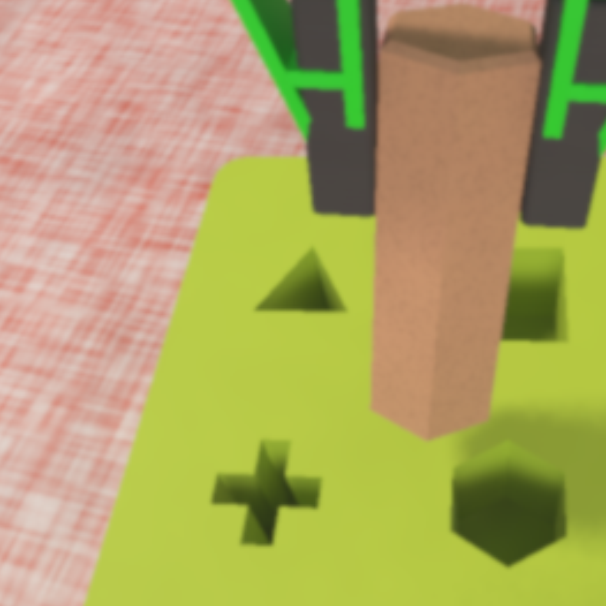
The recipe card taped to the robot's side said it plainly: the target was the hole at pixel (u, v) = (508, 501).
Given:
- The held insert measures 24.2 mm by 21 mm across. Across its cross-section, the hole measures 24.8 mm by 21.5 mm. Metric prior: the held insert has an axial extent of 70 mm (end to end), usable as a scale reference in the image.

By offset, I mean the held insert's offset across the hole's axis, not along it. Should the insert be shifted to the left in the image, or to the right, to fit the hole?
It should be shifted to the right.
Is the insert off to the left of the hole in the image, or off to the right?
It's off to the left.
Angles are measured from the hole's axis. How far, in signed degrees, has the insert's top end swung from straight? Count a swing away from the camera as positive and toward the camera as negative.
+16°
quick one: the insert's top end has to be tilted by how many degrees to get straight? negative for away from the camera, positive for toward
+16°
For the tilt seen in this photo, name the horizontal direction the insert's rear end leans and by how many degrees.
Right, 7°
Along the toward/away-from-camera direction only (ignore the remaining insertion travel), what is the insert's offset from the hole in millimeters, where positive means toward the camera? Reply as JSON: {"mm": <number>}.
{"mm": -13}
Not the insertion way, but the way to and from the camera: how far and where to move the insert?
13 mm closer to the camera
